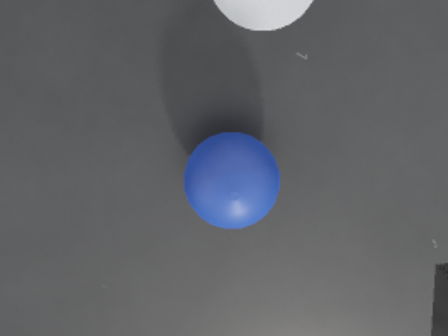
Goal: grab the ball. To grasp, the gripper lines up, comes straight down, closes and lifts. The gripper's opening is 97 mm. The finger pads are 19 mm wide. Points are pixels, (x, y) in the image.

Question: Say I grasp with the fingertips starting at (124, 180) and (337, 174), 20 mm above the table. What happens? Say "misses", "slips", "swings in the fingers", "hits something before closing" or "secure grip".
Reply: secure grip
